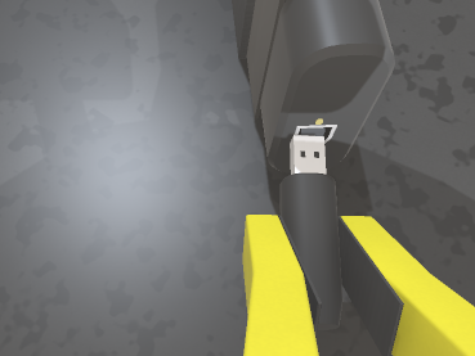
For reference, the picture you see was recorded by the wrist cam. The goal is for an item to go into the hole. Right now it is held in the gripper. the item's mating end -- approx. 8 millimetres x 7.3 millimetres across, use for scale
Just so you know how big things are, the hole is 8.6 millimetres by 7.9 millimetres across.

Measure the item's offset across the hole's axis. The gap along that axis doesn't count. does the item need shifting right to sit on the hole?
yes
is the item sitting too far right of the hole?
no
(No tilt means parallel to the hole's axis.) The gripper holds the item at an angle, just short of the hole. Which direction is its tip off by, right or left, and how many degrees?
Right, 6 degrees
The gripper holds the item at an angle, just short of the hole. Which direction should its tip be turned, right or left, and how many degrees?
Left, 6 degrees
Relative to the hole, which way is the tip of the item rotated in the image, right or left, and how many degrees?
Right, 6 degrees
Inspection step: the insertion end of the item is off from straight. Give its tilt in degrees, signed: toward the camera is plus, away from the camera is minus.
2°
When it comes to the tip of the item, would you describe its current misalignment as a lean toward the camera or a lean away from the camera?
Toward
